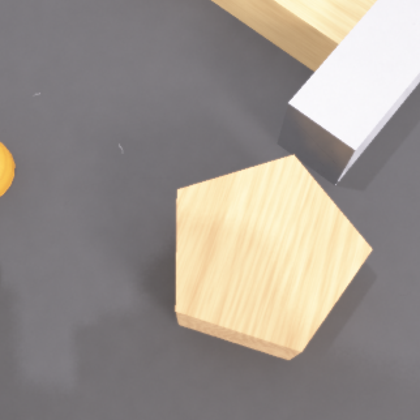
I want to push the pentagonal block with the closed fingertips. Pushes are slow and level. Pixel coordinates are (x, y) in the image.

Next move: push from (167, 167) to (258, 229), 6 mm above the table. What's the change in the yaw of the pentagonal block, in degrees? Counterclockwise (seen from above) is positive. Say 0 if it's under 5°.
-12
